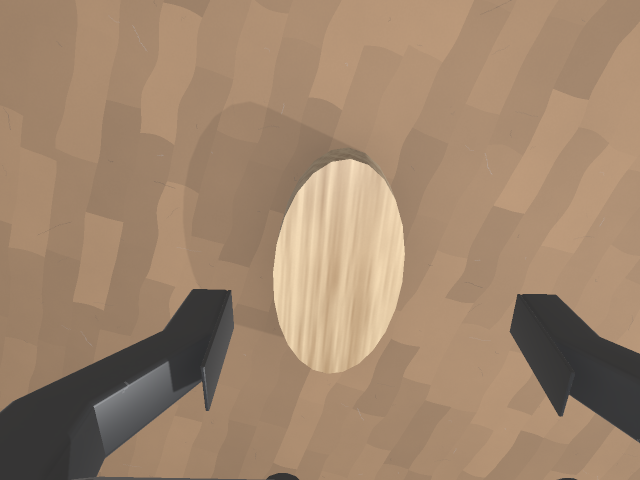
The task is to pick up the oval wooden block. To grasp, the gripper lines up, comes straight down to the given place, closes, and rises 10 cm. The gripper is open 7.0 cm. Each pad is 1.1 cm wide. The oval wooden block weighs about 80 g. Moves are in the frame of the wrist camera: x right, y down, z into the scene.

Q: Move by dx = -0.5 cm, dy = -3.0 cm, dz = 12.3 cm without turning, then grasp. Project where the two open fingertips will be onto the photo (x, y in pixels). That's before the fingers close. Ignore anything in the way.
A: (266, 215) and (405, 216)

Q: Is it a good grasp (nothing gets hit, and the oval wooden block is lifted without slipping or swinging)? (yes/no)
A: yes

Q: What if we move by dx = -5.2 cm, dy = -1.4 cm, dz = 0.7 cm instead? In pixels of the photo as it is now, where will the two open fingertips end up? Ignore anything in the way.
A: (43, 253) and (307, 257)

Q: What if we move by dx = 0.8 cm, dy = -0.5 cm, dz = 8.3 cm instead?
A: (287, 268) and (453, 270)
